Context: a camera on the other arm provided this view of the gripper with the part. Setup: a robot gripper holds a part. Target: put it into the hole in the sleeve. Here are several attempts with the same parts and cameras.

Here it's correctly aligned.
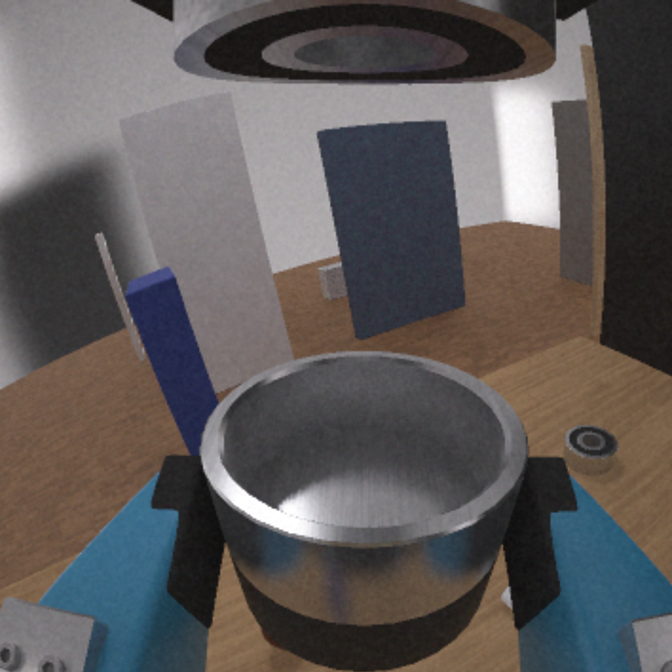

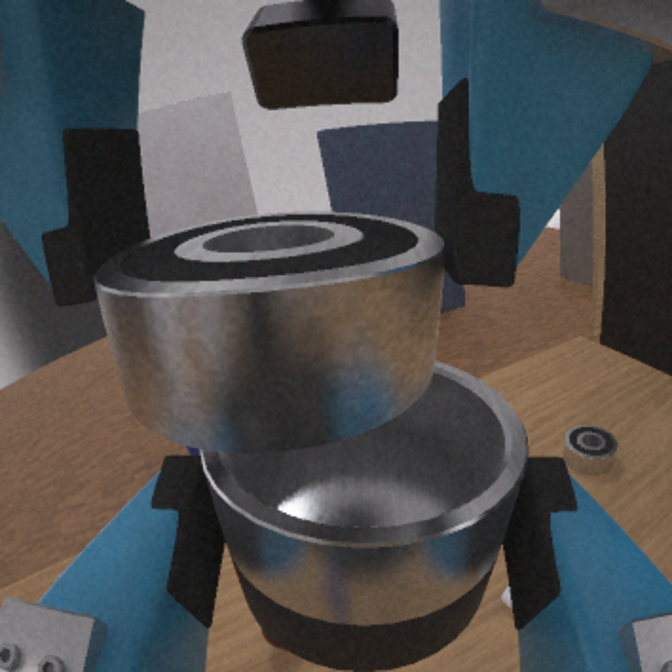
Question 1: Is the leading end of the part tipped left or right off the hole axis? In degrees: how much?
1 degree left
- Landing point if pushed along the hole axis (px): (284, 422)

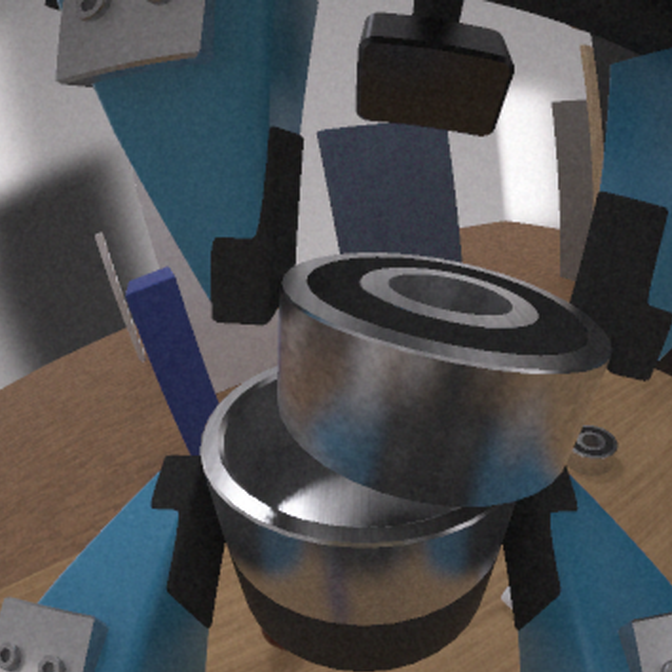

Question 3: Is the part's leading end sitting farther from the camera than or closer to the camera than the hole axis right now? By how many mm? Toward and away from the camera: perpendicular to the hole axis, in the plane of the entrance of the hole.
1.2 mm closer

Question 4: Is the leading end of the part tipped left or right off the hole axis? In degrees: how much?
6 degrees left
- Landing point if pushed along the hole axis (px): (426, 425)

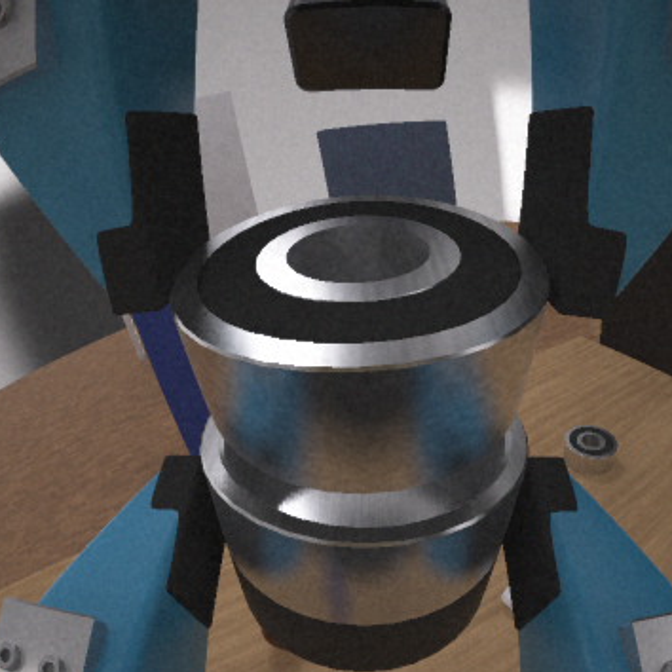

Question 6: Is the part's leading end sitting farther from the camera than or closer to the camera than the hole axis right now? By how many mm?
2.3 mm closer

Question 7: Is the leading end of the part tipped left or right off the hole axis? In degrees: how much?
2 degrees right
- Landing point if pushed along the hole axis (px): (363, 426)

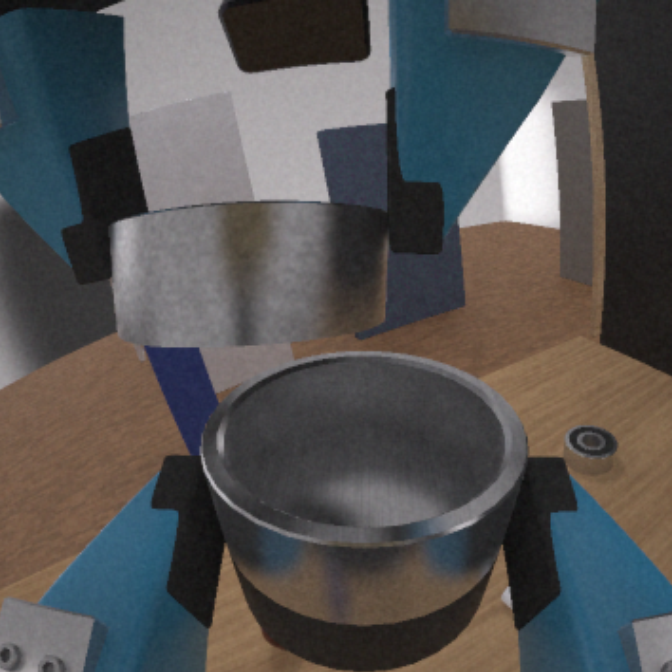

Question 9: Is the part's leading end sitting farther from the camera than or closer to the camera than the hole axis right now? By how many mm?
13.4 mm farther

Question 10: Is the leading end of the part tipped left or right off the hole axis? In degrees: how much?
3 degrees left
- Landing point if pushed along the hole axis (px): (260, 387)

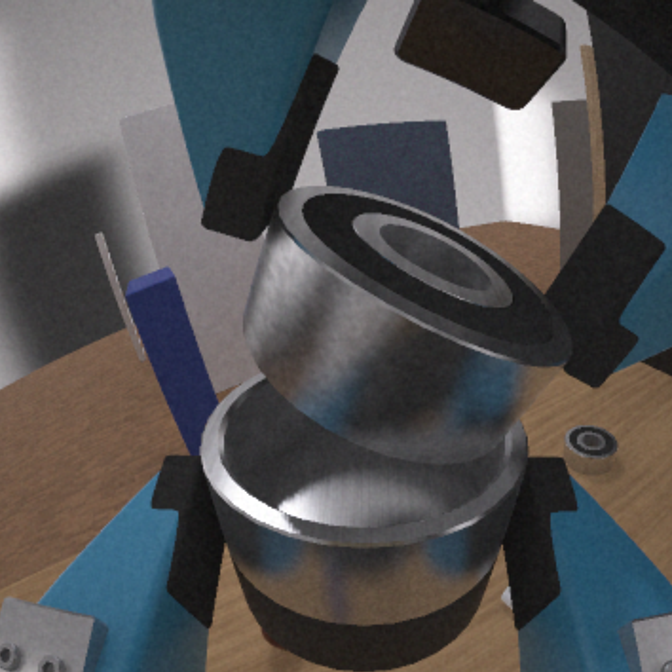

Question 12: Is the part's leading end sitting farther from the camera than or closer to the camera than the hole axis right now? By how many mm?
4.3 mm farther

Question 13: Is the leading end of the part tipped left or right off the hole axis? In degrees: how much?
22 degrees left
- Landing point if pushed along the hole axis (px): (384, 404)

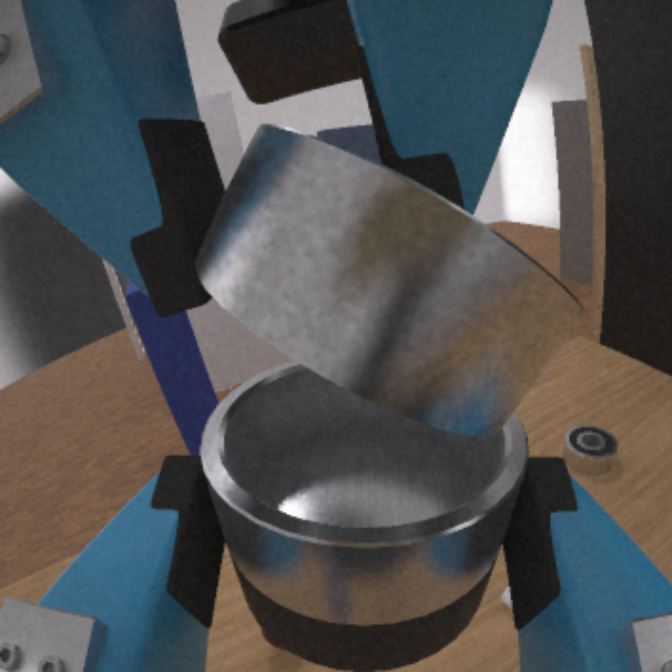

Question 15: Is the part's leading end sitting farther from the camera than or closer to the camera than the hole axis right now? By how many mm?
4.6 mm closer

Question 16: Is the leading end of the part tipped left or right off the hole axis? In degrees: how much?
29 degrees left
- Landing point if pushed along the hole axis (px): (360, 434)

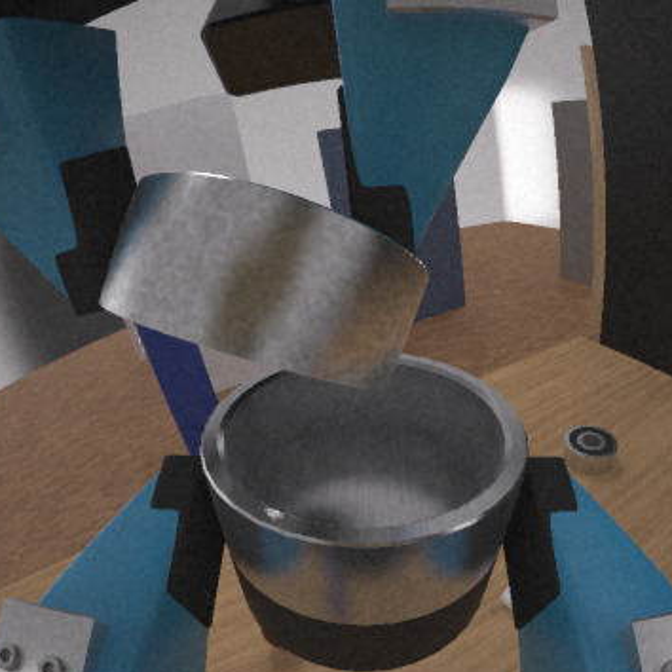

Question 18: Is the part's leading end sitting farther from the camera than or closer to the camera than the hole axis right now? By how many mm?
3.6 mm farther

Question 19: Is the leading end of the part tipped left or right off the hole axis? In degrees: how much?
23 degrees left
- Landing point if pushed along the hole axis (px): (256, 415)
